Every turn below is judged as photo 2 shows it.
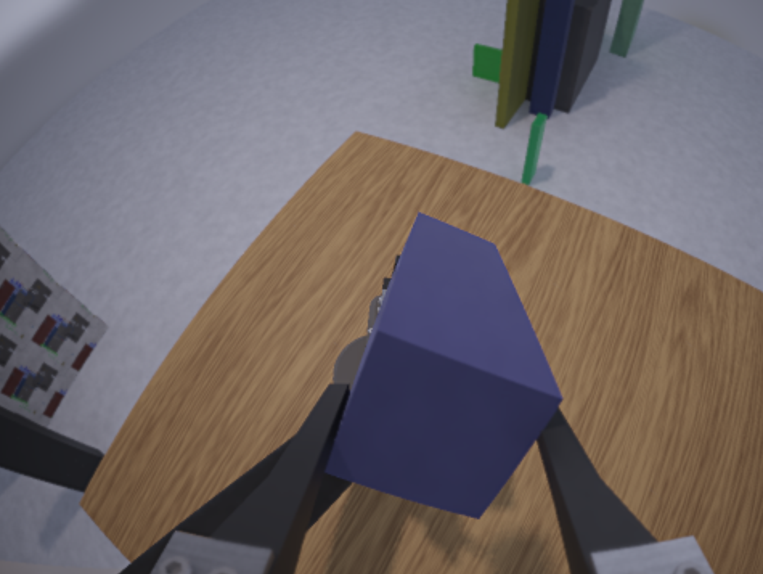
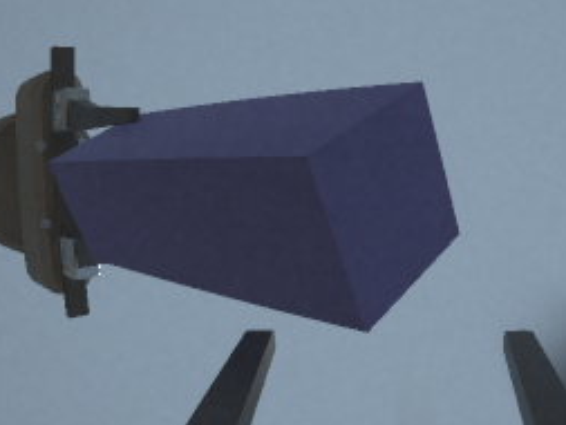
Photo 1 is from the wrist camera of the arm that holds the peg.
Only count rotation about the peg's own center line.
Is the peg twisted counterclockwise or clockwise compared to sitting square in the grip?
Counterclockwise

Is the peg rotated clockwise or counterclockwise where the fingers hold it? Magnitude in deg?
Counterclockwise, 23.2°

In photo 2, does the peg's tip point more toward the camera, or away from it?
Toward
